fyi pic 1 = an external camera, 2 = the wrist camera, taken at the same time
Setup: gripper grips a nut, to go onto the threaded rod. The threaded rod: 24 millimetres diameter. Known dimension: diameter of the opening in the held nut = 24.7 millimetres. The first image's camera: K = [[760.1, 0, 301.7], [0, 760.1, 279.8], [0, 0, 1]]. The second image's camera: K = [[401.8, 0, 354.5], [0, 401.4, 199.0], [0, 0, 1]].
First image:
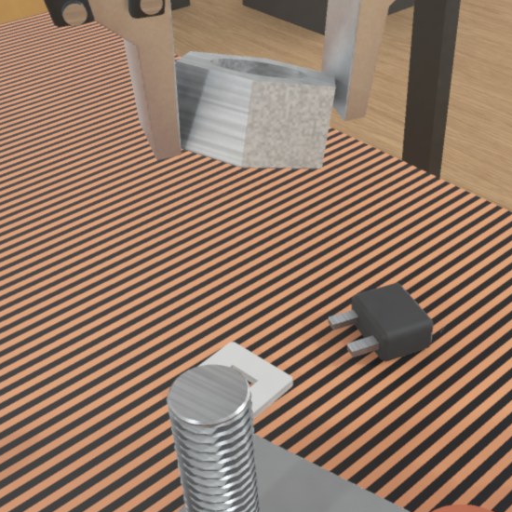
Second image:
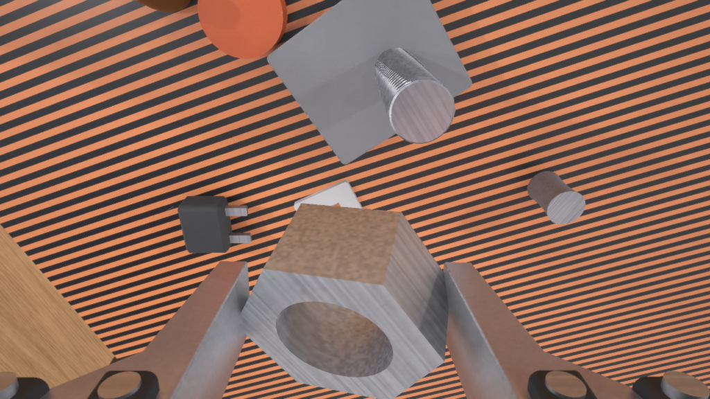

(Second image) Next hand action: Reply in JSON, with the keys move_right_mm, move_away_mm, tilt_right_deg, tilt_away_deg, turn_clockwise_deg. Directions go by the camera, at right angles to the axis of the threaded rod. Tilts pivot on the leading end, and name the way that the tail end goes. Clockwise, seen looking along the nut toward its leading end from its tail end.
{"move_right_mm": 29.1, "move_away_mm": -14.8, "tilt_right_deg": 17, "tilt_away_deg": -6, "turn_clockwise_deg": 0}
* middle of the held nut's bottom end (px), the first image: (249, 147)
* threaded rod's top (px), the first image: (208, 391)
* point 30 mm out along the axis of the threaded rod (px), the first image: (198, 309)
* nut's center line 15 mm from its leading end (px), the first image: (256, 89)
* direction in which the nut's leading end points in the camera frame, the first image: [-0.15, 0.91, 0.38]
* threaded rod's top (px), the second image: (422, 113)
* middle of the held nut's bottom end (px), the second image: (357, 269)
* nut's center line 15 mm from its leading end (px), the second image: (340, 320)
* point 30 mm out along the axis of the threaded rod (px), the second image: (439, 141)
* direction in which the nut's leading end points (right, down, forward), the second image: [0.24, -0.59, 0.77]
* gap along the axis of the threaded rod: 60.2 mm
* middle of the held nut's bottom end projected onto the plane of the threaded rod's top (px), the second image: (353, 171)
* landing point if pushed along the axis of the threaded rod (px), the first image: (259, 320)
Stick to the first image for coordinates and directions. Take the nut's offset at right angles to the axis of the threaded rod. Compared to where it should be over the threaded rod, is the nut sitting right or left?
right
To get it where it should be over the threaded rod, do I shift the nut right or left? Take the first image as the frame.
left
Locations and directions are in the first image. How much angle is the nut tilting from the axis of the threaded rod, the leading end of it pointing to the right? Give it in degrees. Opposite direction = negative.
-11
